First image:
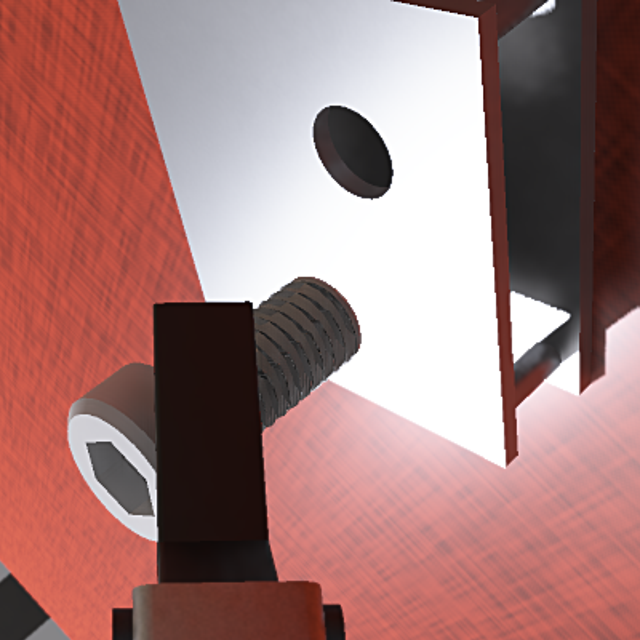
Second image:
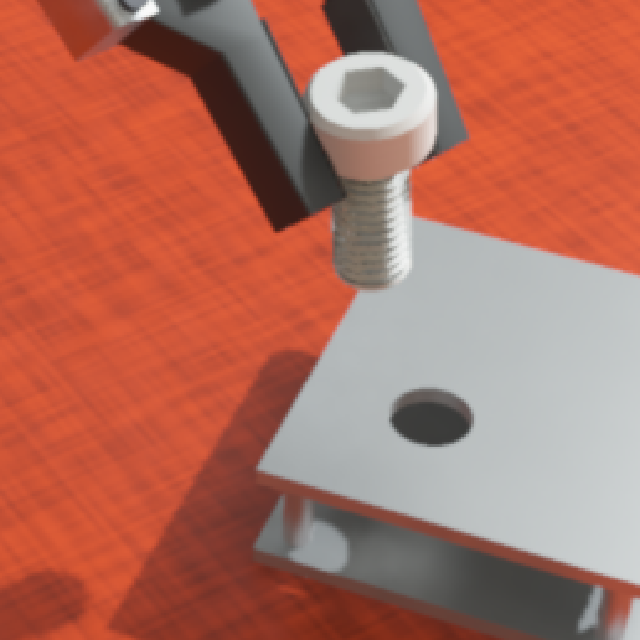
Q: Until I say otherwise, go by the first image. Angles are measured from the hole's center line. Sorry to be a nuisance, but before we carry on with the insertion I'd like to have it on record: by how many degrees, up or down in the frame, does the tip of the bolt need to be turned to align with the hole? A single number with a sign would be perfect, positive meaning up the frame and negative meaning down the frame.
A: +2°
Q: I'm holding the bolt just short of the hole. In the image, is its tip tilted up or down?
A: Down
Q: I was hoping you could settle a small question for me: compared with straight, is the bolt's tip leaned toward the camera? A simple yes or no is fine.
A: No
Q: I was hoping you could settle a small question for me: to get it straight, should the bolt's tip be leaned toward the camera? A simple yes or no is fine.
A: Yes
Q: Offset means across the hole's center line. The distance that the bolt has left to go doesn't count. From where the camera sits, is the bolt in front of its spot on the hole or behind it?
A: in front
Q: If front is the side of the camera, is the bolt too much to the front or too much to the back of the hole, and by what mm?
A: Too much to the front, 6.1 mm.
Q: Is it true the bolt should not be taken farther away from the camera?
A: No
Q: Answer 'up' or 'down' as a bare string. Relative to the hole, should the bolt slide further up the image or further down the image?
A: up
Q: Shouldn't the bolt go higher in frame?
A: Yes
